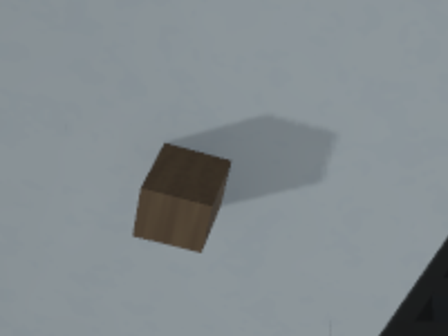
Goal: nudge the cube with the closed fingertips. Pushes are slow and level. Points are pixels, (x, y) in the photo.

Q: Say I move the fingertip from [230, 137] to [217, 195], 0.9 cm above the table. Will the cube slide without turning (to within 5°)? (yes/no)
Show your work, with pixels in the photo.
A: In the photo, it goes mostly down.
The center of mass is at [182, 197]. Projected to the push's height, it's at [184, 193].
The push's line passes right of the center of mass.
Pushing down, right of the center of mass, turns it clockwise.
Answer: no
